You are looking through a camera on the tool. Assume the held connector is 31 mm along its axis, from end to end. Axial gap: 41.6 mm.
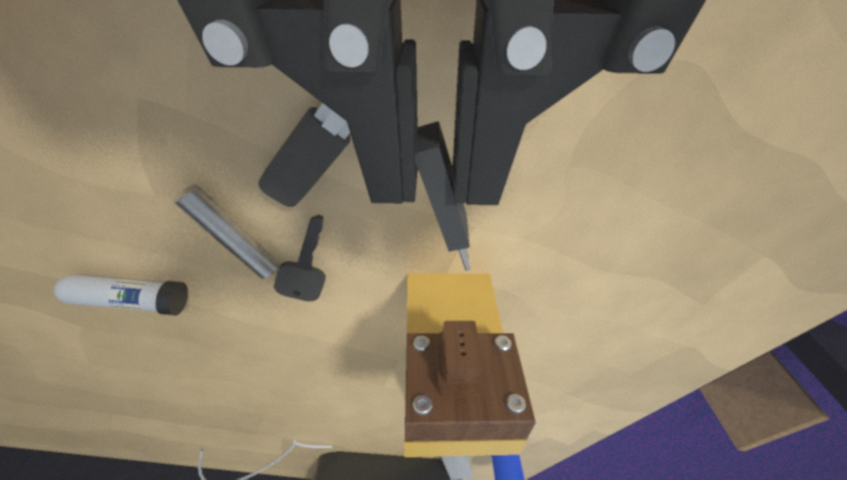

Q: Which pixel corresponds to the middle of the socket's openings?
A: (462, 343)
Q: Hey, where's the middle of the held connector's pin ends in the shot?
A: (466, 258)
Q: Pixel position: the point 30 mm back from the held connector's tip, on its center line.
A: (427, 139)
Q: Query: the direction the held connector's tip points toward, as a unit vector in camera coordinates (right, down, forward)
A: [0.29, 0.72, 0.63]
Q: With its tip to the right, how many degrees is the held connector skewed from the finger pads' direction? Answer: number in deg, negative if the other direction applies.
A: 18
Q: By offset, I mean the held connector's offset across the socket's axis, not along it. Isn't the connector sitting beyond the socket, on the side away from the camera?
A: No
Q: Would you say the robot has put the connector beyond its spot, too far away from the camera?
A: No
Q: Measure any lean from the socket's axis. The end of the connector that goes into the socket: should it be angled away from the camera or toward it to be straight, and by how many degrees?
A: Toward the camera, 4°
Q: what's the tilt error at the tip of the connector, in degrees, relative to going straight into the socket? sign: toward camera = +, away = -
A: -4°
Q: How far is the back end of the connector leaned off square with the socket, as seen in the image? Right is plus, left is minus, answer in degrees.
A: -19°
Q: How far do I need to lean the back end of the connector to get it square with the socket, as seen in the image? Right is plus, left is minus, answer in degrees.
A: 19°
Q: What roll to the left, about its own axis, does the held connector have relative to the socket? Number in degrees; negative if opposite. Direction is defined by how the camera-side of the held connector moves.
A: 3
